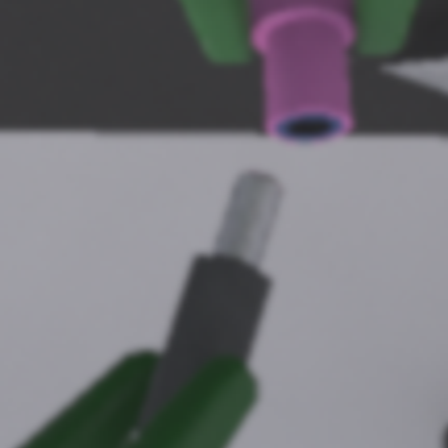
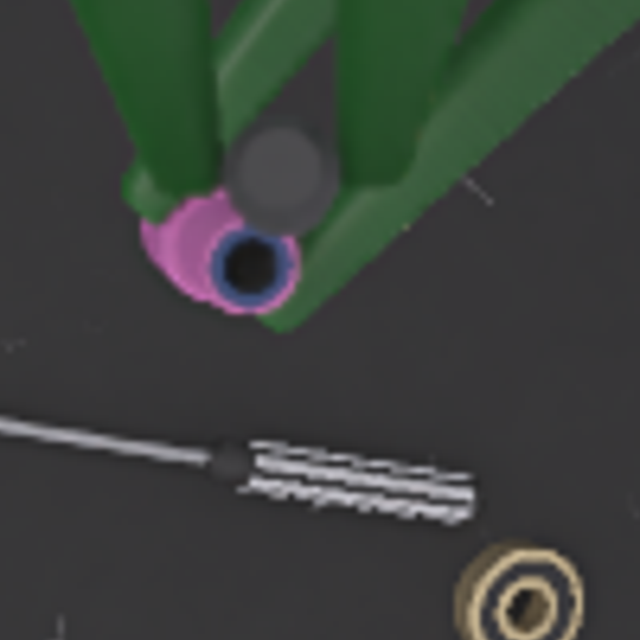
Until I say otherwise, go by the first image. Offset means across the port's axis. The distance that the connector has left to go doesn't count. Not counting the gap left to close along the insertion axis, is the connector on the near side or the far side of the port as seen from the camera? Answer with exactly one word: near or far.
near
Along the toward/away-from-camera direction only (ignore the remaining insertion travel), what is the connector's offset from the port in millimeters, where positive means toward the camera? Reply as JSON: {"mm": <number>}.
{"mm": 6.9}
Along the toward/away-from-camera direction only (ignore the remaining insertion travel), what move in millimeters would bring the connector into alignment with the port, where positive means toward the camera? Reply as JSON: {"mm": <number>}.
{"mm": -6.9}
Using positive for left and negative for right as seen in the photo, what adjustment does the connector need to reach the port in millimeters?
-5.7 mm
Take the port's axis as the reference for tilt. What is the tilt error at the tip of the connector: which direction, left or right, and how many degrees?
Right, 19°
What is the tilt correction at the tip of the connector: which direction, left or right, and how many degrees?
Left, 19°
